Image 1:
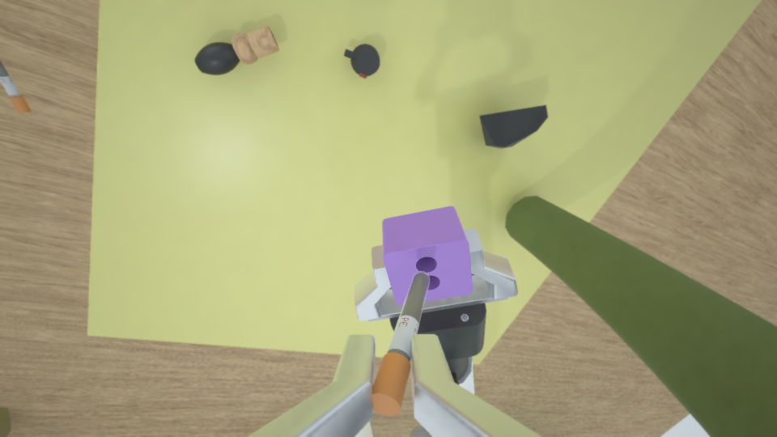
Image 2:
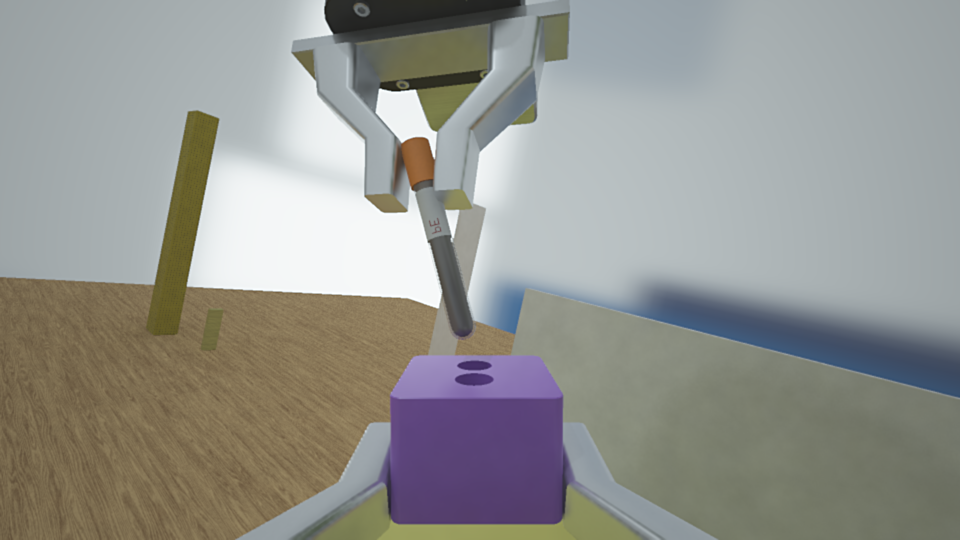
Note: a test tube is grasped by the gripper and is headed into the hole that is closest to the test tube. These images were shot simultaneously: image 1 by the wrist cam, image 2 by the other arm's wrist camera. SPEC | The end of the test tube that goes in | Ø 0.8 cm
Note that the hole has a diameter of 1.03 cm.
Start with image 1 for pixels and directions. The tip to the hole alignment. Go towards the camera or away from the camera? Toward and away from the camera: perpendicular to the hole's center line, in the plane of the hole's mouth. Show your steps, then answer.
Image 1: tip at (422, 274), hole at (426, 264)
Image 2: tip at (465, 339), hole at (474, 365)
Let g be the gap along the axis, d the offset away from image 1's camera, and s the offset to the right in image 1
s ≈ -2.6 mm
In image 1 it looks 4.1 mm out along the axis: 0.68 g + 0.73 d + 0.01 s = 4.1
In image 2 it looks 7.6 mm out along the axis: 0.96 g - 0.28 d - 0.01 s = 7.6
Solving: g = 7.5 mm, d = -1.3 mm
So: Away
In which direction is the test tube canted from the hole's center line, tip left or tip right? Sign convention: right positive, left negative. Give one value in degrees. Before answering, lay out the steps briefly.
Tip at (422, 274)
50 mm back along its center line: (396, 363)
If it were straight, that would be at (440, 381)
The difference has a component of 39.8 px left
At about 3.02 px/mm, that's 39.8 / 3.02 = 13.2 mm
Its tail end leans asin(13.2 / 50) = 15° that way, so its tip points right
So: 15
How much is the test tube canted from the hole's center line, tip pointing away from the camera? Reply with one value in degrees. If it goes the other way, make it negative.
11
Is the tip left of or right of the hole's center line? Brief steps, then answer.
Tip at (422, 274), hole at (426, 264)
Gap along the axis ≈ 7.5 mm
Pushed straight in, it lands at (420, 263)
Its miss has a component of 5.4 px left
Scale that way ≈ 2.07 px/mm
Offset = 5.4 / 2.07 = 2.6 mm
So: Left
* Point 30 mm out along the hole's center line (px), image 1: (435, 315)
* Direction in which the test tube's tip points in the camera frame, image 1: [0.27, -0.42, 0.86]
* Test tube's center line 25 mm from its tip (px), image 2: (445, 259)
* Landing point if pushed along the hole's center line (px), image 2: (465, 364)
